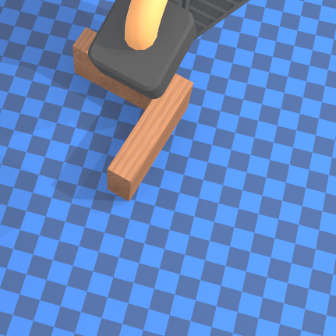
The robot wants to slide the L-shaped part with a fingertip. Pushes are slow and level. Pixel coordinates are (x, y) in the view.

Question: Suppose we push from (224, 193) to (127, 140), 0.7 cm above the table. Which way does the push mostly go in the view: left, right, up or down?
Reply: left

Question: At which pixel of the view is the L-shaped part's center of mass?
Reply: (136, 107)

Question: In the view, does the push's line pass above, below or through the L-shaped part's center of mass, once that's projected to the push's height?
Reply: Below it

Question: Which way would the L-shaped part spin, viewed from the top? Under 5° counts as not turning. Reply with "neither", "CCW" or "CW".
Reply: CW
